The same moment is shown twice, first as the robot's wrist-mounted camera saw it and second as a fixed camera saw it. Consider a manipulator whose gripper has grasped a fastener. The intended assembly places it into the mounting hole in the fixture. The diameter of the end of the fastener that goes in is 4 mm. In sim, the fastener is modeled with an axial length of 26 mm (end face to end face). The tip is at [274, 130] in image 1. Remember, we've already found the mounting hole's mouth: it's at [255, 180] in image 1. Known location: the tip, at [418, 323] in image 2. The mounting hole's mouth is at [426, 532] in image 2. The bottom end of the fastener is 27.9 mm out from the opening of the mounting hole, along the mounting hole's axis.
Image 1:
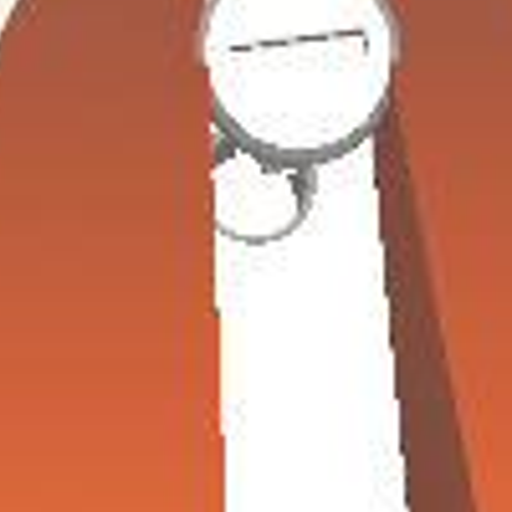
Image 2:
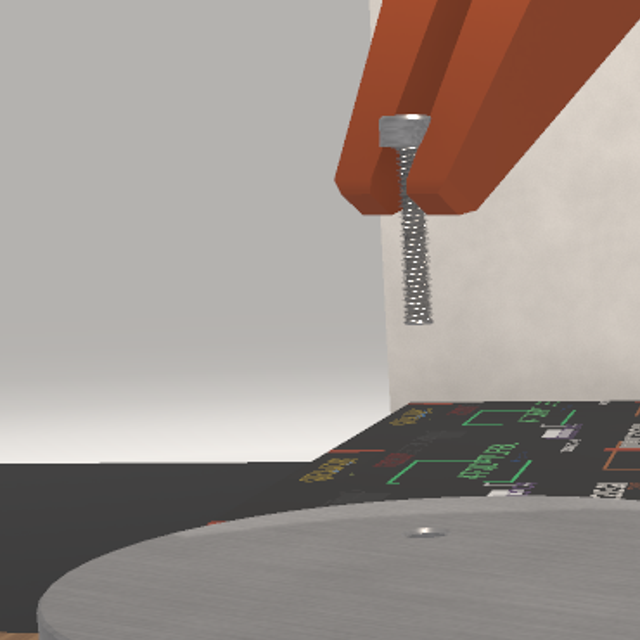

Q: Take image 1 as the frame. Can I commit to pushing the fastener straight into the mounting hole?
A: Yes. It's lined up and straight, so slide it straight in.
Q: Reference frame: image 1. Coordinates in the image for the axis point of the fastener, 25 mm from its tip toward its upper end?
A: [297, 55]
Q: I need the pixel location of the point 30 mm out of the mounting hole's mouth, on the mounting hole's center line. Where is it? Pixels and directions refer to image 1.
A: [274, 115]
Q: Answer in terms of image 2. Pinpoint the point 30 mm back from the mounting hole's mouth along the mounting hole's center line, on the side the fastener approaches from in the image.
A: [415, 307]
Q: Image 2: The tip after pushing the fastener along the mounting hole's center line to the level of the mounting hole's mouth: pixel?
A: [428, 532]
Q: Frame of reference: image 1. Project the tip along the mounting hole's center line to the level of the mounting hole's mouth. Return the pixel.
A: [256, 188]
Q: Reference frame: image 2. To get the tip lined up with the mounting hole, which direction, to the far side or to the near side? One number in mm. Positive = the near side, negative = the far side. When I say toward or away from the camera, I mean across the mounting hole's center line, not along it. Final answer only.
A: +0.3
